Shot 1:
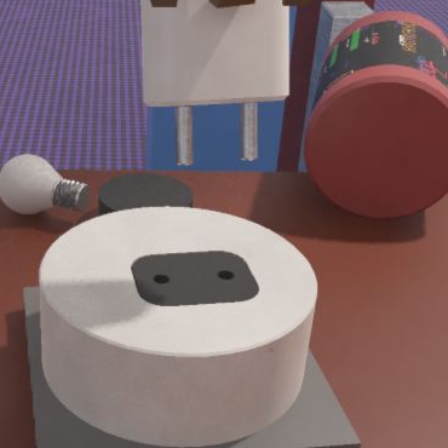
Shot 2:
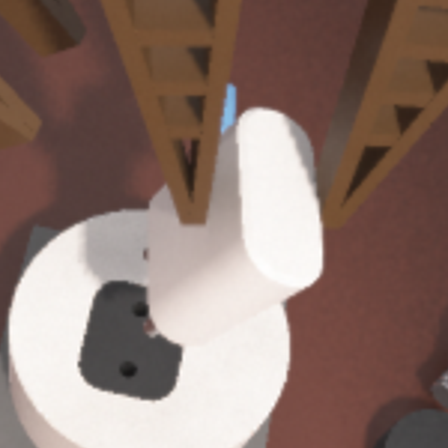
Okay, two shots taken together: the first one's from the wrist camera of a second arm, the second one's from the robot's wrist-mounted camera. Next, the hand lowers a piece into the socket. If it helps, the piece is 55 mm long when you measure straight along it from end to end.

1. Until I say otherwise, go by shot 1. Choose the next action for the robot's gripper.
Swing the piece's top 5° to the right and 19° toward the viewer, pivoting on its tip. Roll it 12° clockwise, as seen from its top. Move the piece 3.9 mm to the left and 0.9 mm toward the viewer. Then push it straight in.
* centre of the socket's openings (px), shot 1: (193, 277)
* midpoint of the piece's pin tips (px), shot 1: (217, 162)
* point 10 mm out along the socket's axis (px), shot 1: (196, 247)
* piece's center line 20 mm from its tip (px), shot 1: (216, 85)
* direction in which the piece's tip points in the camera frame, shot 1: [0.04, 0.98, 0.20]
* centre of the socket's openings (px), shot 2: (134, 338)
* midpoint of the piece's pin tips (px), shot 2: (150, 291)
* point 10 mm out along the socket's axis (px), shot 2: (139, 323)
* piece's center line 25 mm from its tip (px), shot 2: (203, 251)
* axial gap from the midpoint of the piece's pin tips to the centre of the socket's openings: 36.3 mm
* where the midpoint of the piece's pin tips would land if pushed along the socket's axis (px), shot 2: (131, 351)
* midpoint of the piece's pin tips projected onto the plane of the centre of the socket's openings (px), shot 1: (207, 276)
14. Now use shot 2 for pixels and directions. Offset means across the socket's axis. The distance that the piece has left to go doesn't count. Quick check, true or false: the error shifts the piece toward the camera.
True
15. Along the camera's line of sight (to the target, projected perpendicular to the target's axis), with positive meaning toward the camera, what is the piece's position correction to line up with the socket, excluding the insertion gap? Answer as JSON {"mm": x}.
{"mm": -4.0}
